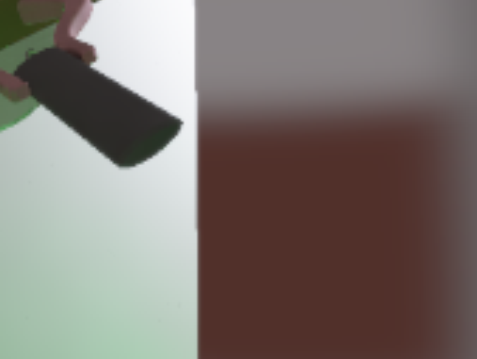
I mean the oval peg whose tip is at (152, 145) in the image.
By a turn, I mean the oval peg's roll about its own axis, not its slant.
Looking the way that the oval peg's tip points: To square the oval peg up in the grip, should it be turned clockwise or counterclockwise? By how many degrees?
Counterclockwise, 7°
